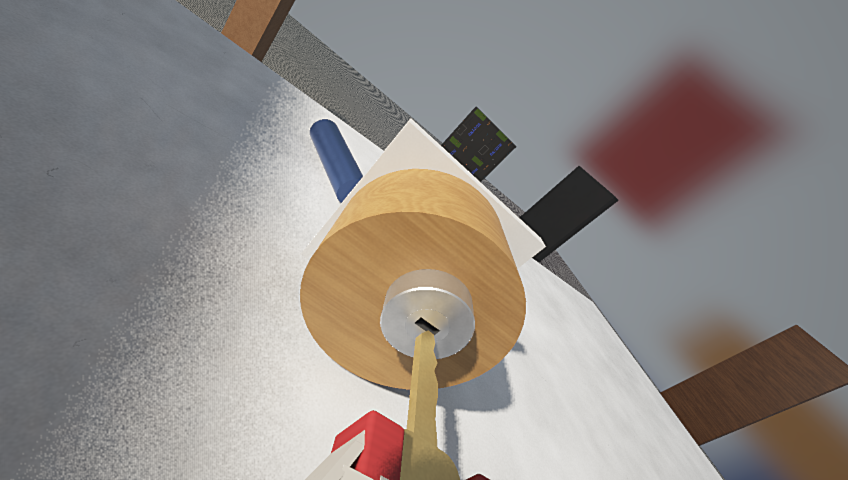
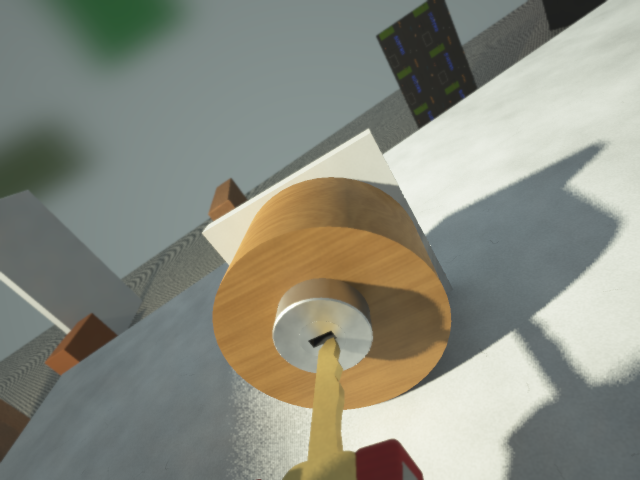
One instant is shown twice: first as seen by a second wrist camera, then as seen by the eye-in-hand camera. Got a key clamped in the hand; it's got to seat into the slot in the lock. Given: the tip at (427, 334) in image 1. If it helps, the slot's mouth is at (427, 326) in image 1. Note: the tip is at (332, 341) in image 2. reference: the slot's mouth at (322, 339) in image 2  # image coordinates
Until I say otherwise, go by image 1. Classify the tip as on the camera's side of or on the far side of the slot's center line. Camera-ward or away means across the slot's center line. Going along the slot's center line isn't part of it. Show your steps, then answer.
Image 1: tip at (427, 334), slot at (427, 326)
Image 2: tip at (332, 341), slot at (322, 339)
Let g be the gap along the axis, d the offset away from image 1's camera, and s the offset to the right in image 1
s ≈ 0.3 mm
In image 1 it looks 2.2 mm out along the axis: 0.68 g + 0.73 d = 2.2
In image 2 it looks 2.8 mm across the axis (right is positive): 0.95 d + 0.3 s = 2.8
Solving: g = 0.2 mm, d = 2.9 mm
Answer: far side

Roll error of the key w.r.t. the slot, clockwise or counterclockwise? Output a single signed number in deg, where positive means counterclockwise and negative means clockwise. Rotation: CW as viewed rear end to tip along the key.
-1

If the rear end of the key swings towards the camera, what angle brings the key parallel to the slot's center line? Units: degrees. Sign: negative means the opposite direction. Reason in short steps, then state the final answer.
If it were straight, the key would be seen about 44° from end-on
It's seen about 42° from end-on
Its rear end leans 44 - 42 = 2° towards the camera, so its tip points away from the camera
Answer: -2

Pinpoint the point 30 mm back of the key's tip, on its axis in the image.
(422, 435)

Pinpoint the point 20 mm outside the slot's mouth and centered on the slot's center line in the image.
(423, 387)

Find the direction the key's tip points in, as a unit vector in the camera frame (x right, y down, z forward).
[0.05, -0.44, 0.90]

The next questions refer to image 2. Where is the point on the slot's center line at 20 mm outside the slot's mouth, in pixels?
(319, 404)

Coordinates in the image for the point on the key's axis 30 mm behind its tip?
(326, 451)

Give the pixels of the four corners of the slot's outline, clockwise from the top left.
(307, 340), (331, 330), (337, 337), (313, 347)

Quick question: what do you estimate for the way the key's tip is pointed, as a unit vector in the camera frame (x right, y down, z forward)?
[0.07, -0.46, 0.88]

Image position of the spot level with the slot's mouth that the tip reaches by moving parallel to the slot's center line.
(332, 341)

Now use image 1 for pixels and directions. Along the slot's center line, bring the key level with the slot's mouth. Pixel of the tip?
(428, 334)

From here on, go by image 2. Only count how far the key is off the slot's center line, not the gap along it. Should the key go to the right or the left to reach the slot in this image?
The left

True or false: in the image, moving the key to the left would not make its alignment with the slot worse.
True
